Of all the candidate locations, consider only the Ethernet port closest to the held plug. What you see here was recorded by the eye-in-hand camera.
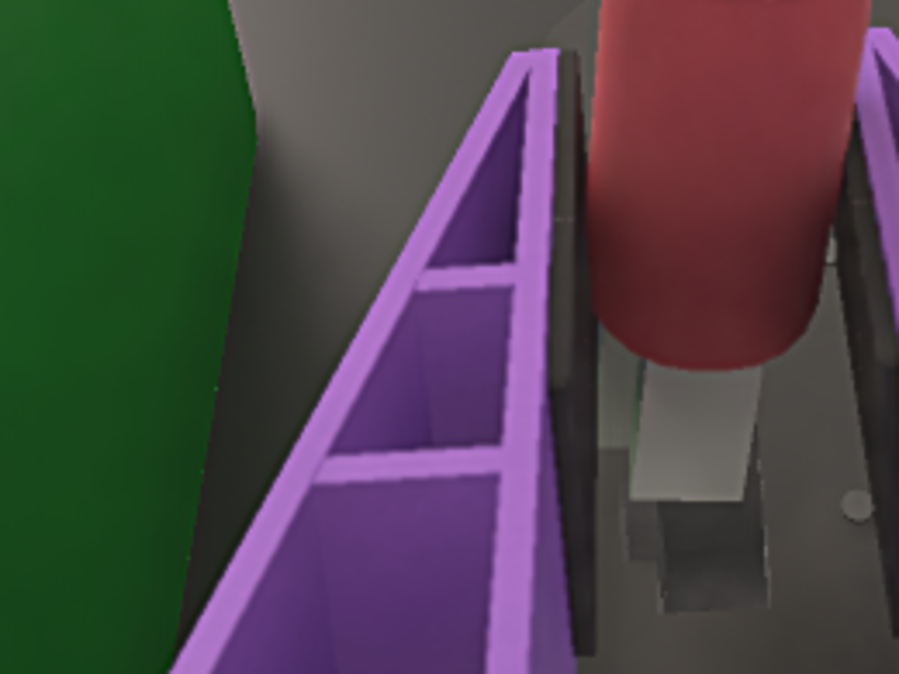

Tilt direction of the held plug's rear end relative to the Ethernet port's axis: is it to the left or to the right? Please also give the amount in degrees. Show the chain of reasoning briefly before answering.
Tip at (681, 411)
30 mm back along its center line: (721, 97)
If it were straight, that would be at (652, 99)
The difference has a component of 68.9 px to the right
At about 18.45 px/mm, that's 68.9 / 18.45 = 3.7 mm
Its rear end leans asin(3.7 / 30) = 7° that way, so its tip points to the left
So: Right, 7°

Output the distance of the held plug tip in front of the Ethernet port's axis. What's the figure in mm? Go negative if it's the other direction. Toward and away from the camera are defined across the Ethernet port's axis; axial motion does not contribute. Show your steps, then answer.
Tip at (681, 411), Ethernet port at (709, 516)
Gap along the axis ≈ 10.0 mm
Pushed straight in, it lands at (689, 499)
Its miss has a component of 18.5 px away from the viewer
Scale that way ≈ 15.14 px/mm
Offset = 18.5 / 15.14 = 1.2 mm
So: -1.2
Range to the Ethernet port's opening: 16.3 cm
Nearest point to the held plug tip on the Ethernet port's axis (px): (702, 428)
